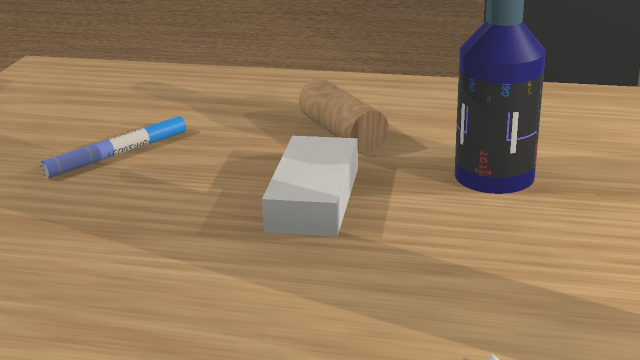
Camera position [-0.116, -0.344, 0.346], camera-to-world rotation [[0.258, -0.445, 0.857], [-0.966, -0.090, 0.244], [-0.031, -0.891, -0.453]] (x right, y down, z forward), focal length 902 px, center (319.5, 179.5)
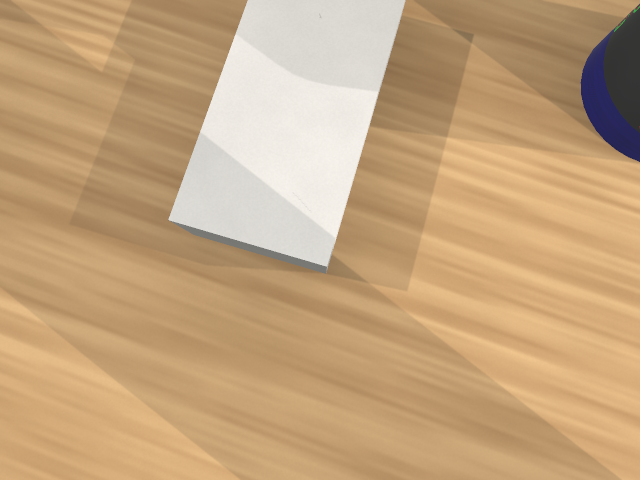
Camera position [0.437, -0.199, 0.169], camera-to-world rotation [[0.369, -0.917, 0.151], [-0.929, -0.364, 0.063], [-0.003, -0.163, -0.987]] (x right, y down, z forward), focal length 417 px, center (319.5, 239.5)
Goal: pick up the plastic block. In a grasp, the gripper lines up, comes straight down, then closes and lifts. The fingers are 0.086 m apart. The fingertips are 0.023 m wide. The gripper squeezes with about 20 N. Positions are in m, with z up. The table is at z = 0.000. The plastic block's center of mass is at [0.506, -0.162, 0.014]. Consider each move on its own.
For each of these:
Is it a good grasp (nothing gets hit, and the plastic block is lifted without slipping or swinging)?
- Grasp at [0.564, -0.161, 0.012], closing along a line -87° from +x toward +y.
Yes
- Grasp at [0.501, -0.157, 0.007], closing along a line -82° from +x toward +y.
Yes
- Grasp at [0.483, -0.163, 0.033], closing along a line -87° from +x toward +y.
No
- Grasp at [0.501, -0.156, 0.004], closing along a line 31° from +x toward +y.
No
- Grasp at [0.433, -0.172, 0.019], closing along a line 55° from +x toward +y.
No
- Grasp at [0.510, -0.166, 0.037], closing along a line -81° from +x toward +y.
No
